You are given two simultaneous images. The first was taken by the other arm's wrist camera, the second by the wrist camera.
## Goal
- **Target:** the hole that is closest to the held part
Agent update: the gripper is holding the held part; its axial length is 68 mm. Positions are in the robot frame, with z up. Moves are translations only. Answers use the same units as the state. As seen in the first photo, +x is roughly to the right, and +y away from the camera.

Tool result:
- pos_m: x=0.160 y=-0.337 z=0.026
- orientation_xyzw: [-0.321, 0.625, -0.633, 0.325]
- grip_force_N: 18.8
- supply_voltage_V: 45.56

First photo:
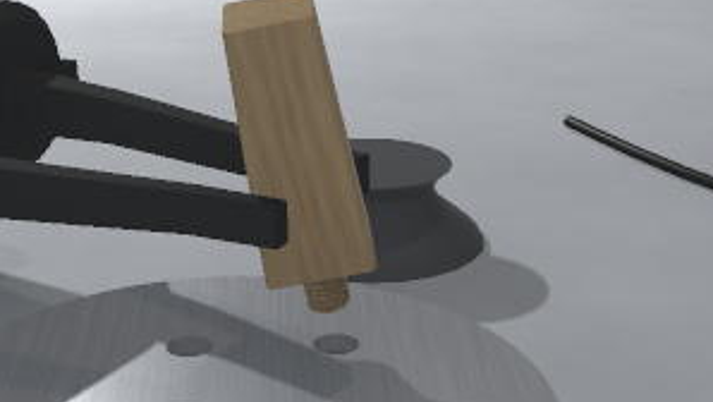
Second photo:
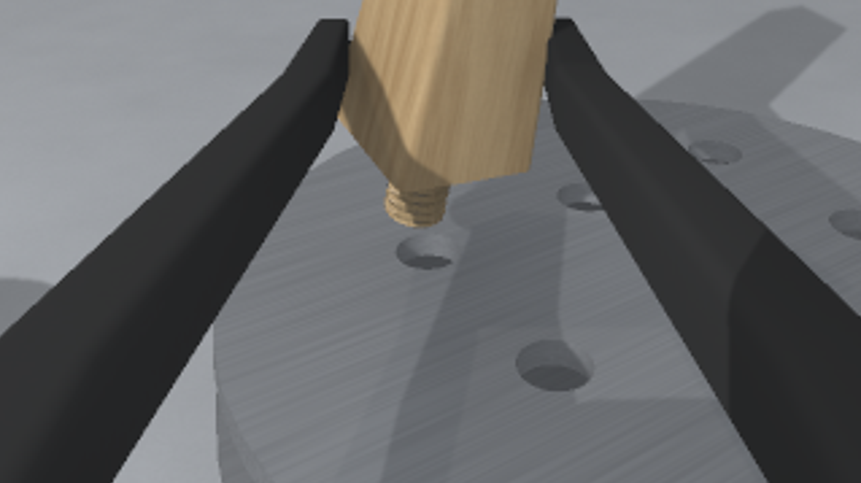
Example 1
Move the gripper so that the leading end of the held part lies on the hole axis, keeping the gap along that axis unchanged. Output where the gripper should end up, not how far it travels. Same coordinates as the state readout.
x=0.161 y=-0.341 z=0.026
